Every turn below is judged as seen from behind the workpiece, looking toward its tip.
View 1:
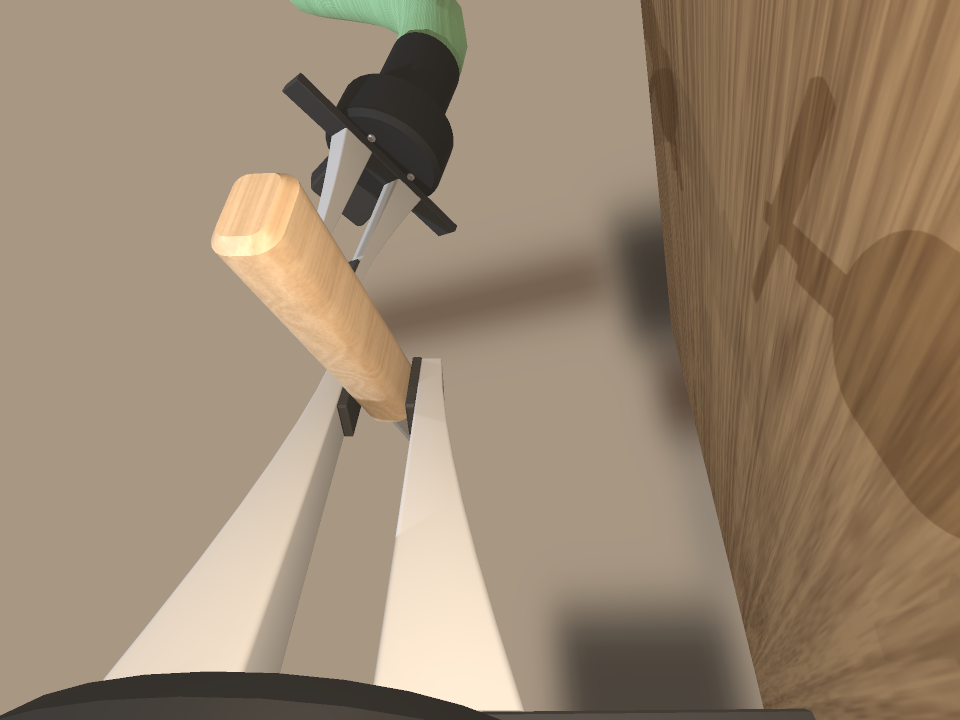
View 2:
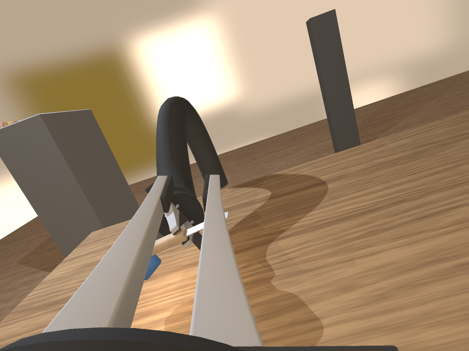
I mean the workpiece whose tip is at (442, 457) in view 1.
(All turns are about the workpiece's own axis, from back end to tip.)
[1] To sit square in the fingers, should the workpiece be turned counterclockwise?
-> yes
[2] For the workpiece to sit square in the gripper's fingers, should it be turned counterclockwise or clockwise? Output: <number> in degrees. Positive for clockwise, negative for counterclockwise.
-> -7
